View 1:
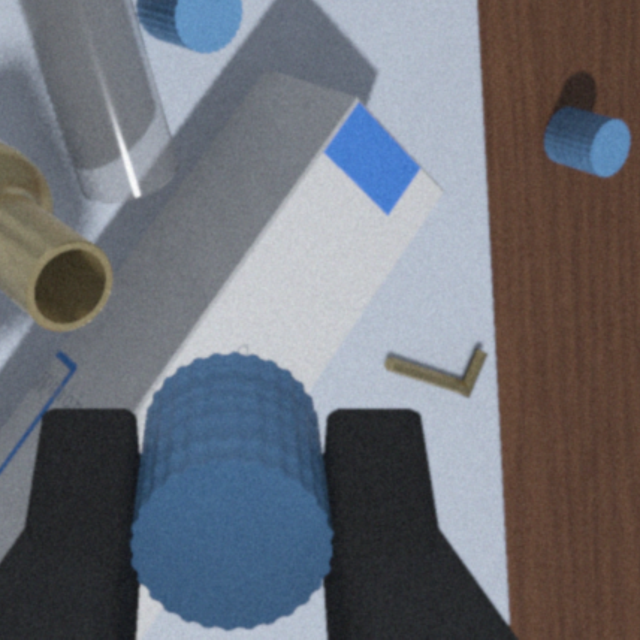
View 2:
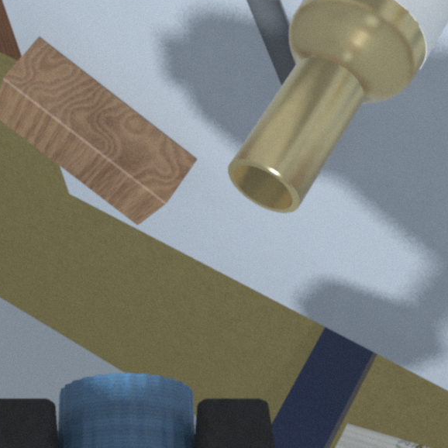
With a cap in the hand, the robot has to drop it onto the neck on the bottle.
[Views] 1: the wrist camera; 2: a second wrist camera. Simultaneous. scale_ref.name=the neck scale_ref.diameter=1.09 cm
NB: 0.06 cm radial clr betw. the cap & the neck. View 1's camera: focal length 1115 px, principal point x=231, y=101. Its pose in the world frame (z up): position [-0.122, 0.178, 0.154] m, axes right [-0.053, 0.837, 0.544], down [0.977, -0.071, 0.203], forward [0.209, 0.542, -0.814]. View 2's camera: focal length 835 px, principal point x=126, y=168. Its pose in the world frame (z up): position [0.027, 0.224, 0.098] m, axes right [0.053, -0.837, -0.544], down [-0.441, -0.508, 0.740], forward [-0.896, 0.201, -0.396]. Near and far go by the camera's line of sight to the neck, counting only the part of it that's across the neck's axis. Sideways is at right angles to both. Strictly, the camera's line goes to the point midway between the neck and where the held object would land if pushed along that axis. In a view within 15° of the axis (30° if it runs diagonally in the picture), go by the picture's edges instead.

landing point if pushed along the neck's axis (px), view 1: x=72, y=299
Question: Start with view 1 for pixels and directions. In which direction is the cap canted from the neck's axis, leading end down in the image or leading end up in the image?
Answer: up
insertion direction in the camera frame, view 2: [0.54, -0.74, 0.40]
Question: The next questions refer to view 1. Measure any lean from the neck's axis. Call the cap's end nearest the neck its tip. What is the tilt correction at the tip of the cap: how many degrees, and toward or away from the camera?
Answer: 21.1° toward the camera
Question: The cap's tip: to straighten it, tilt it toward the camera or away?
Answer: Toward, by 21.1°.
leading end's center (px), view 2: x=126, y=394
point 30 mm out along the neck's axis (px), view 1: x=210, y=397
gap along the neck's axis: 33 mm
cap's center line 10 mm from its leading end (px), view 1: x=231, y=500
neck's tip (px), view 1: x=70, y=286
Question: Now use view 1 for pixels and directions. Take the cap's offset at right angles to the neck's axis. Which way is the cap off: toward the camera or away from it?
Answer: Away from the camera, 1 mm.
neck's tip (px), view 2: x=262, y=187
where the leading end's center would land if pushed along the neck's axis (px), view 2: x=263, y=181
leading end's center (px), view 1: x=231, y=428
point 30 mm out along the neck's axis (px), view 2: x=142, y=374
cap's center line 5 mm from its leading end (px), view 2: x=126, y=437
